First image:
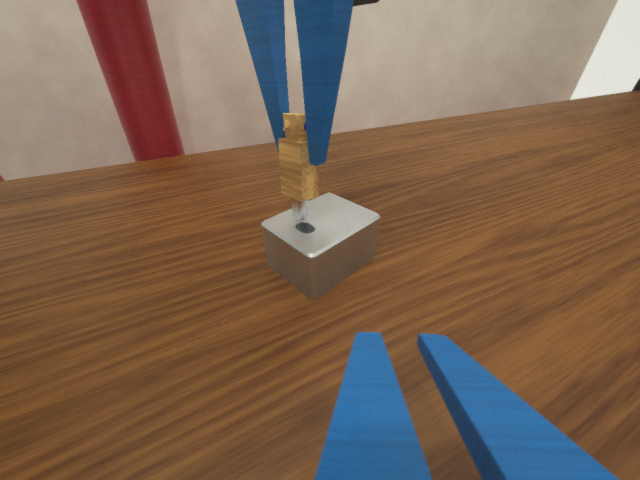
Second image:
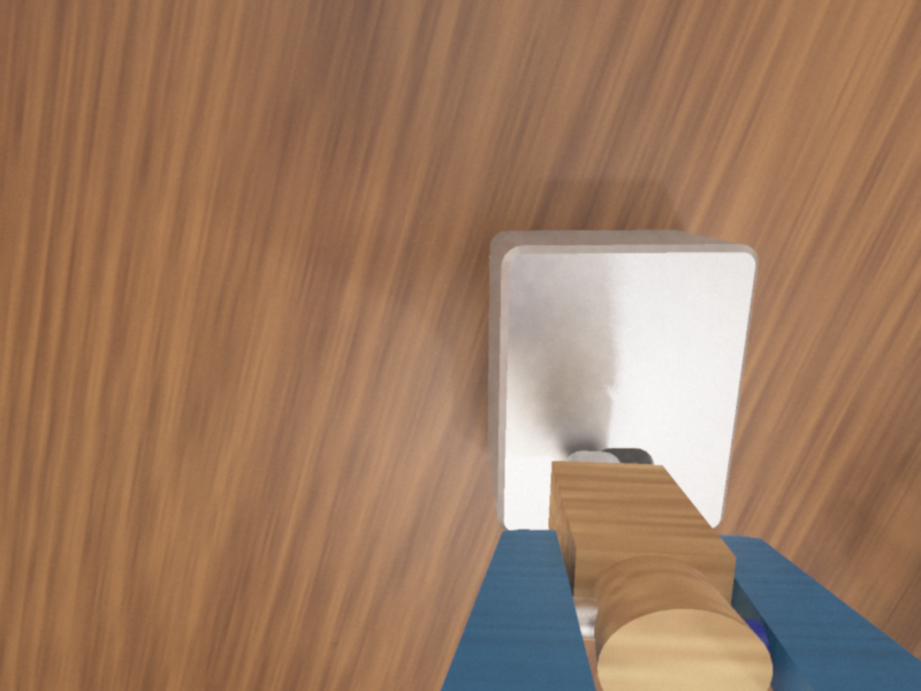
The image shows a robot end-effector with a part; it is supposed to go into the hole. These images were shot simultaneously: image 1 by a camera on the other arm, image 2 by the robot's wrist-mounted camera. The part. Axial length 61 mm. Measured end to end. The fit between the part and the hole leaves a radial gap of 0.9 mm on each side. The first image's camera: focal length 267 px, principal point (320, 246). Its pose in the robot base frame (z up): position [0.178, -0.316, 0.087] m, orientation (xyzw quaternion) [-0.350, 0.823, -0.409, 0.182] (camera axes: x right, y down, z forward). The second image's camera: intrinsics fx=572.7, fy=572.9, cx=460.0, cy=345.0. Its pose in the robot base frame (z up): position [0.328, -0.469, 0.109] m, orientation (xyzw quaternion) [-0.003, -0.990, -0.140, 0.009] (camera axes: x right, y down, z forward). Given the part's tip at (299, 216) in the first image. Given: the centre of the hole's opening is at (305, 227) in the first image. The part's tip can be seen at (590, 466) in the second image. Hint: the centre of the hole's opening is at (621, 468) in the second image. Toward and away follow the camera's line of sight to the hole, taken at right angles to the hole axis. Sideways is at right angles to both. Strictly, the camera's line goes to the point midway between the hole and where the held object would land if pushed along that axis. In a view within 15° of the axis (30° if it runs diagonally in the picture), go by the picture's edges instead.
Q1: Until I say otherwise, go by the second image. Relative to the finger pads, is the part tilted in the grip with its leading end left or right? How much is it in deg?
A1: right, 2°

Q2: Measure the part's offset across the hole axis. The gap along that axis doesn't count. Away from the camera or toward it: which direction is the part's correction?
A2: Away from the camera.

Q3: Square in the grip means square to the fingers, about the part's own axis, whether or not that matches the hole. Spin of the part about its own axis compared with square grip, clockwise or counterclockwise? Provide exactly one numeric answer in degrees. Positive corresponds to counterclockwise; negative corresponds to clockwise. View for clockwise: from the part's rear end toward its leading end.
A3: 0

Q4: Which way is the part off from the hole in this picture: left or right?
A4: left

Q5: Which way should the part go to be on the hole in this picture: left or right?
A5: right

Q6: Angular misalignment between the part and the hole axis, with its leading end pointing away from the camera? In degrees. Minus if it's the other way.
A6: 8
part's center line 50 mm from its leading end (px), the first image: (298, 135)
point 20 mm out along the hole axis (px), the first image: (303, 199)
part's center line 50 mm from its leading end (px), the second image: (656, 610)
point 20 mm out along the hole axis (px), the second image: (652, 519)
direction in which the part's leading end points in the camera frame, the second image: [0.05, -0.17, 0.98]
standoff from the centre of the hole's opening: 3.5 mm
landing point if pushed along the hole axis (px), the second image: (587, 458)
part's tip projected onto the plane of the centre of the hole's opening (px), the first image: (300, 221)

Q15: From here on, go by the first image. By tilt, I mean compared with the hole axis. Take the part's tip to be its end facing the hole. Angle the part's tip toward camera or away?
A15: away

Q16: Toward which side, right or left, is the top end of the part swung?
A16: right
